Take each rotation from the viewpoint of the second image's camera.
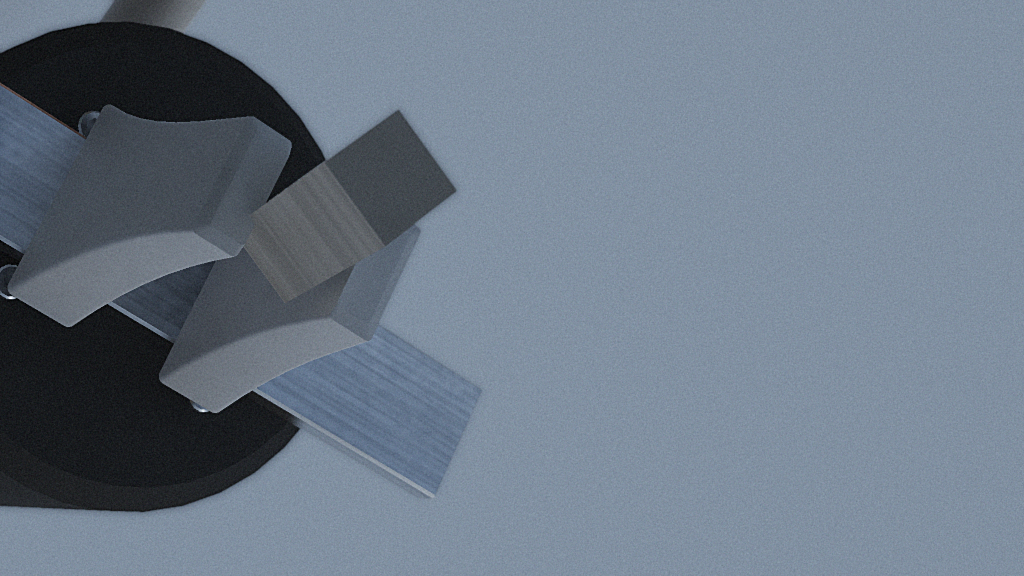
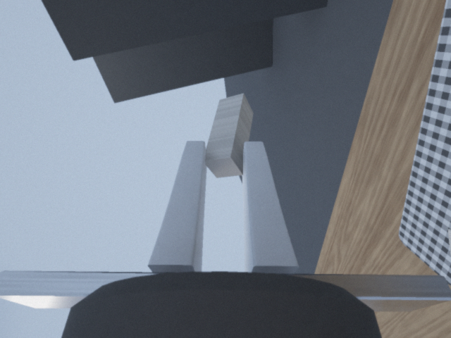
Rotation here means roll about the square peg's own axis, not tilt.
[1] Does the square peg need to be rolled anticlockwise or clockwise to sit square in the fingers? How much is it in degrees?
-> Clockwise, 26.5°
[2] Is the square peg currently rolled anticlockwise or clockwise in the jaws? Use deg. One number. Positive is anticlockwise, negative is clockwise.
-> 26.5
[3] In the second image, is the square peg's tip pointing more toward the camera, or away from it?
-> Away
